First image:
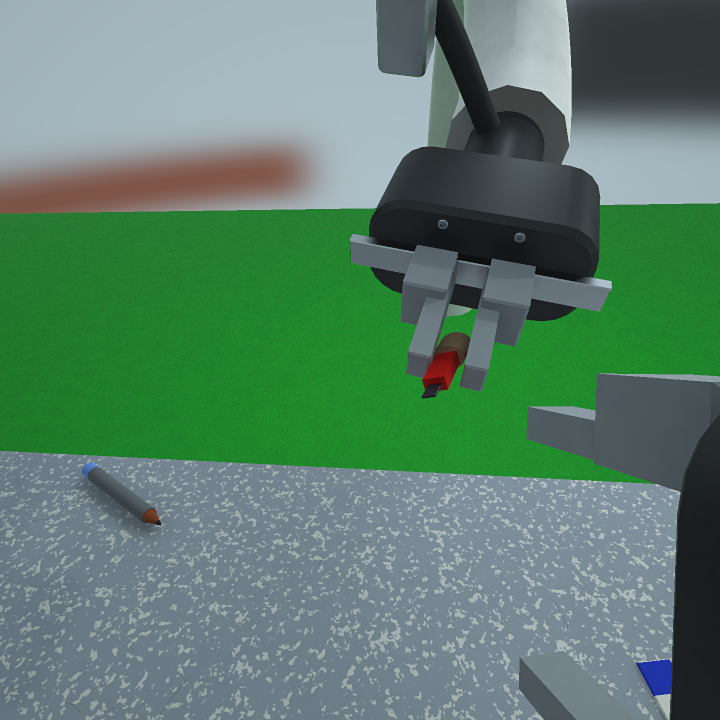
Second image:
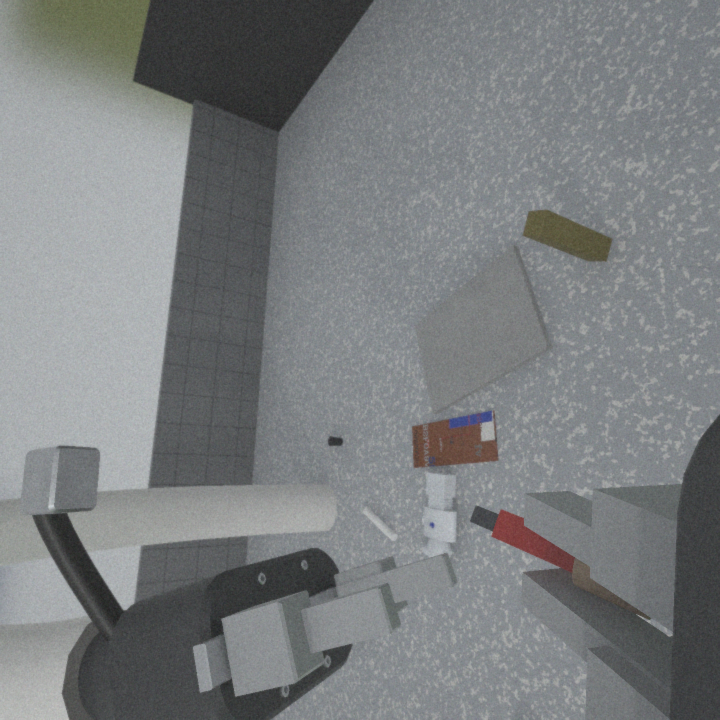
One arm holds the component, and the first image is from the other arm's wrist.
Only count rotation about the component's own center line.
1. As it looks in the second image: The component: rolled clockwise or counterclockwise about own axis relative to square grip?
Clockwise

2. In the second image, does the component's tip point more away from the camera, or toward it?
Away
